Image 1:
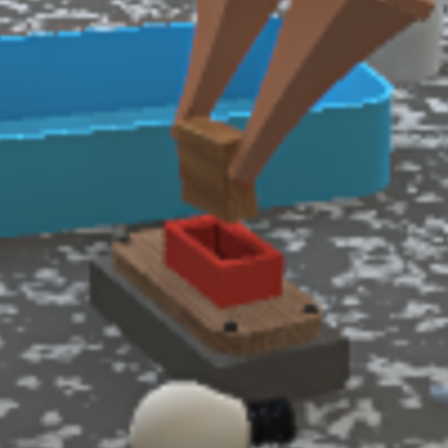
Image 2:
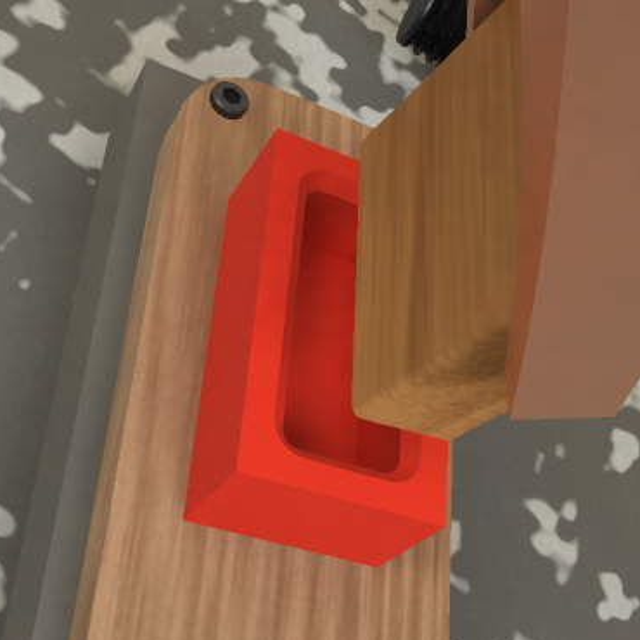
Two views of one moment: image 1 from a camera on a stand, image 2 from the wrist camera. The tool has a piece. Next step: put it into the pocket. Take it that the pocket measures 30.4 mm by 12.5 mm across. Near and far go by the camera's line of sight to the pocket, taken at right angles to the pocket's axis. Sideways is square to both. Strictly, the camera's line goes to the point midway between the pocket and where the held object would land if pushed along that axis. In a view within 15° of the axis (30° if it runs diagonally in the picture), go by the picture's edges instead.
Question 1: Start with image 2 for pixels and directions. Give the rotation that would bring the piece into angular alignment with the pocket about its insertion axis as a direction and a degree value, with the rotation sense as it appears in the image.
clockwise 4 deg
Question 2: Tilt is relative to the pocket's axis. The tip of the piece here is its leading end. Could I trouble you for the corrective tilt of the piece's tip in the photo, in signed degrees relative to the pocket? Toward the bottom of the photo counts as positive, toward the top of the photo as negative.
+5°
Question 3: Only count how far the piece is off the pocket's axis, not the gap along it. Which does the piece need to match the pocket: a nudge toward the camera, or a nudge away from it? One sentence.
It needs a nudge away from the camera.
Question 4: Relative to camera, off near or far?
Near
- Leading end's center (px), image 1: (219, 209)
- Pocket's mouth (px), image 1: (222, 239)
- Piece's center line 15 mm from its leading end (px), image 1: (215, 163)
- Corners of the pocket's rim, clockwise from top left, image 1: (182, 225), (218, 219), (263, 252), (226, 259)
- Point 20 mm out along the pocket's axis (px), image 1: (222, 178)
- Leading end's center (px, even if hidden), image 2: (404, 286)
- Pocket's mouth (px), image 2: (357, 318)
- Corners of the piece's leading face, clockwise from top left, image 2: (362, 143), (448, 176), (448, 438), (353, 413)
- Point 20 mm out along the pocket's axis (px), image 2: (467, 211)
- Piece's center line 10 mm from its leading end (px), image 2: (468, 239)
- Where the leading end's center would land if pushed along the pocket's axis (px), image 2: (357, 332)
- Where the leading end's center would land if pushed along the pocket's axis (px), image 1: (219, 237)
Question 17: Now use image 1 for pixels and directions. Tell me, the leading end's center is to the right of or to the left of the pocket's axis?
Left
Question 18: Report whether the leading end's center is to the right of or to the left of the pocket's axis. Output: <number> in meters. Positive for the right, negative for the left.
-0.0007
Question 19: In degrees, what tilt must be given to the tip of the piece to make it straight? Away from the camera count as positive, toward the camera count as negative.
+2°
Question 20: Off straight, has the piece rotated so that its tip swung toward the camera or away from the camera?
Toward the camera
